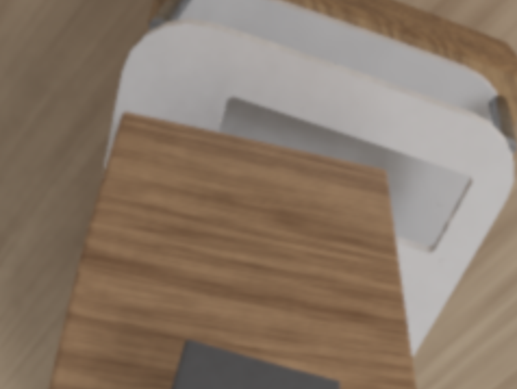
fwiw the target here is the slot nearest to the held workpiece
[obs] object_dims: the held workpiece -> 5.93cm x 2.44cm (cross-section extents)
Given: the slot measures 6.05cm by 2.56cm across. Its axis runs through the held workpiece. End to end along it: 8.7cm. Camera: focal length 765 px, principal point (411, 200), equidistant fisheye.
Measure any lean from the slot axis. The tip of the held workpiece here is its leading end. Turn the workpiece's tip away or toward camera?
away

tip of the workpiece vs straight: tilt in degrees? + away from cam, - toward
-4°

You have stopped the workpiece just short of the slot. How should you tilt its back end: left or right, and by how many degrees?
Left, 8°

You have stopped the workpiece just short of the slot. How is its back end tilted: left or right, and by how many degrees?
Right, 8°

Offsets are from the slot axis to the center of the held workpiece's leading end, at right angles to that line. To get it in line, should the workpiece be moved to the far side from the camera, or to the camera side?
To the far side from the camera, 2.0 mm.

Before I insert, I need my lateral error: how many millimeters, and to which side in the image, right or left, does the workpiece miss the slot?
20.4 mm, left
